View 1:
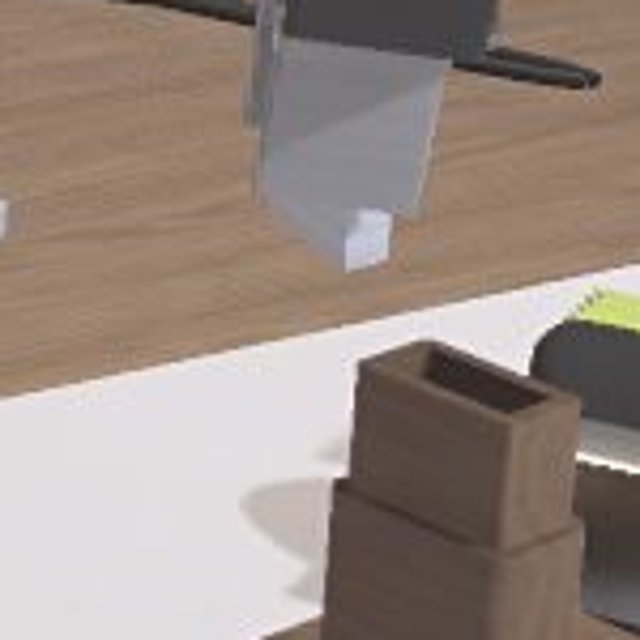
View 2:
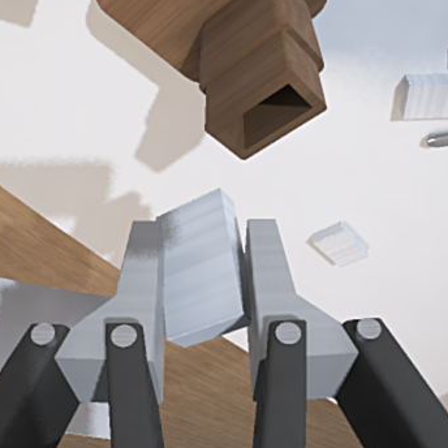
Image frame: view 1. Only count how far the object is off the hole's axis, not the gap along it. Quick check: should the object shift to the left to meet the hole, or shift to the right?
It should shift to the right.
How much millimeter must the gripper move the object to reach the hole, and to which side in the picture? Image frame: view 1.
20.1 mm to the right
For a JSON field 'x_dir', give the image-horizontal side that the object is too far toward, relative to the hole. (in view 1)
left
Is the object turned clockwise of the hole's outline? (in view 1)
Yes.
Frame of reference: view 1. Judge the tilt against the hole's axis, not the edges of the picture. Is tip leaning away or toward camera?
away
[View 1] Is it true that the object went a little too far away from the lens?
Yes
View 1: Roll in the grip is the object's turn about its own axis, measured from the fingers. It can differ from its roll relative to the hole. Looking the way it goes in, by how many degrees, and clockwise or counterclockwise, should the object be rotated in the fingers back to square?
It should be rotated 30° clockwise back to square.
